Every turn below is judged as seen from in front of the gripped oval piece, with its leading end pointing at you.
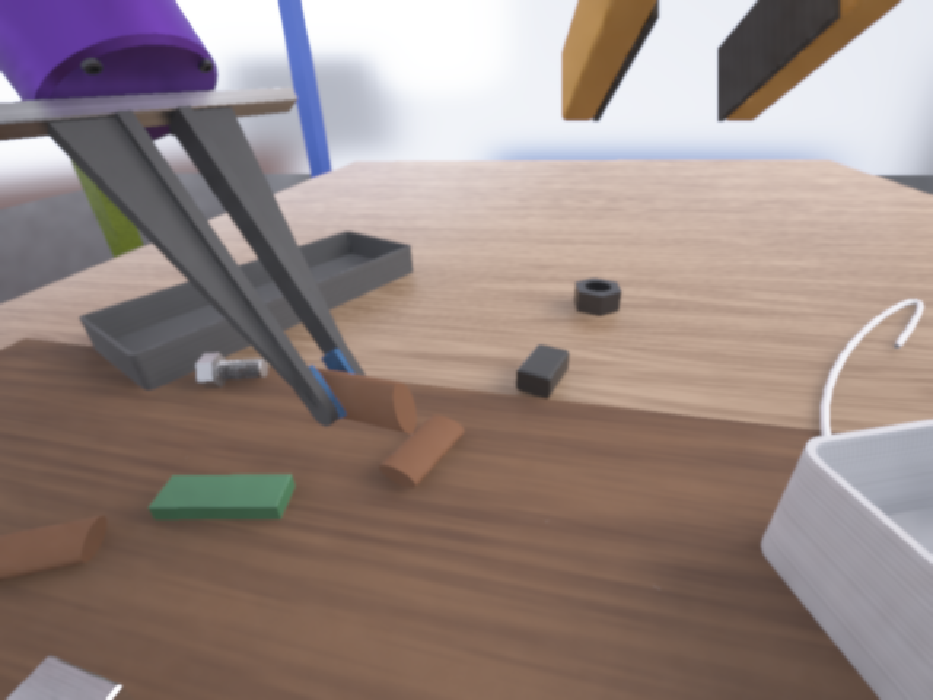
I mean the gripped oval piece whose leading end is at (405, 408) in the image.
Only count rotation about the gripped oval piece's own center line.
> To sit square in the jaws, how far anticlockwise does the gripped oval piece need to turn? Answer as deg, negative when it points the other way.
-4.7
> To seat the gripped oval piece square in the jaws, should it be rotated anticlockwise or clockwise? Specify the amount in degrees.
clockwise, 4.7 degrees
